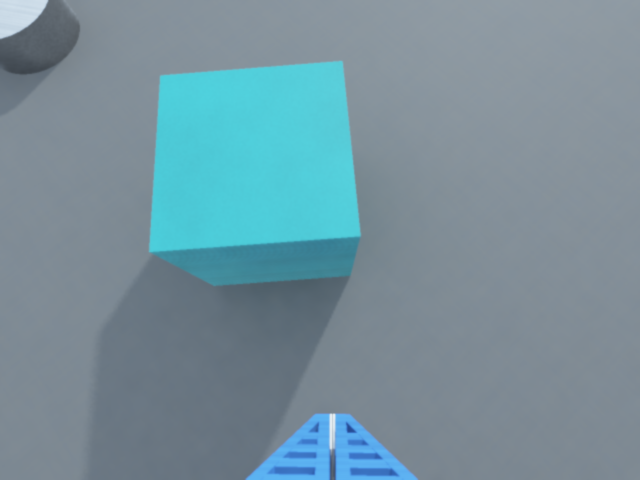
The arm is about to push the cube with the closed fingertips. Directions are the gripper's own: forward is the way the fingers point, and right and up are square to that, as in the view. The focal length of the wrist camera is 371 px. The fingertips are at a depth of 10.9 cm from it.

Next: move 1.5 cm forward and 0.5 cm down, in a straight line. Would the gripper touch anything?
No

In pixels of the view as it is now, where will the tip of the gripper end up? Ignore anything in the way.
(332, 423)

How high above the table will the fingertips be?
2.2 cm

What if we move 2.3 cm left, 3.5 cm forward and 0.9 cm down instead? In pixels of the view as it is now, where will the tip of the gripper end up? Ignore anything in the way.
(273, 407)
